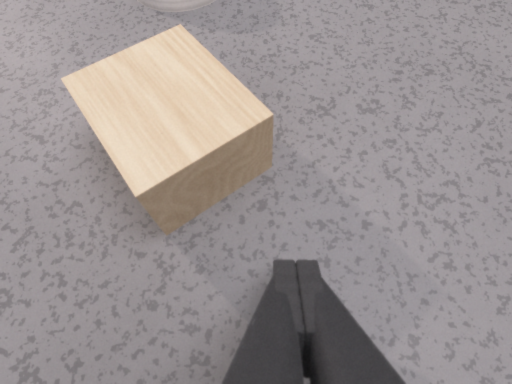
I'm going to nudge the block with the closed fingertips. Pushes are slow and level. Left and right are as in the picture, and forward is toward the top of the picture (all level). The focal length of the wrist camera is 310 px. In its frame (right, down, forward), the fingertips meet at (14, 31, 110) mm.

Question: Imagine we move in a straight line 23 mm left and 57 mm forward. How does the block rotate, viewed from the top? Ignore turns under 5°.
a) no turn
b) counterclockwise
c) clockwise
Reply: b
